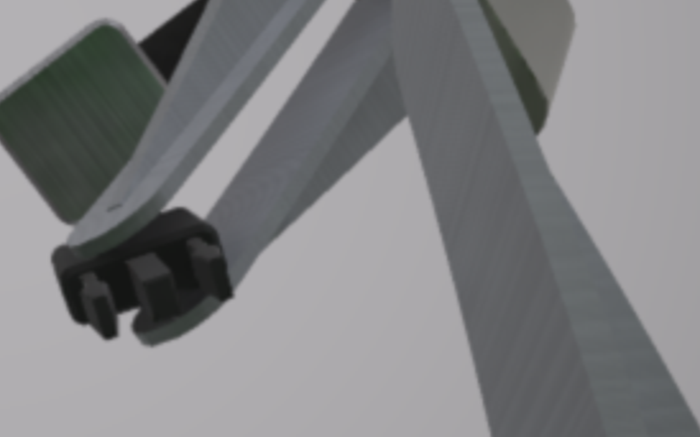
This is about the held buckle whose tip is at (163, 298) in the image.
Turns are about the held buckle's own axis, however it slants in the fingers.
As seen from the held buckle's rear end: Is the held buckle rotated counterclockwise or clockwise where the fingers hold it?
Counterclockwise
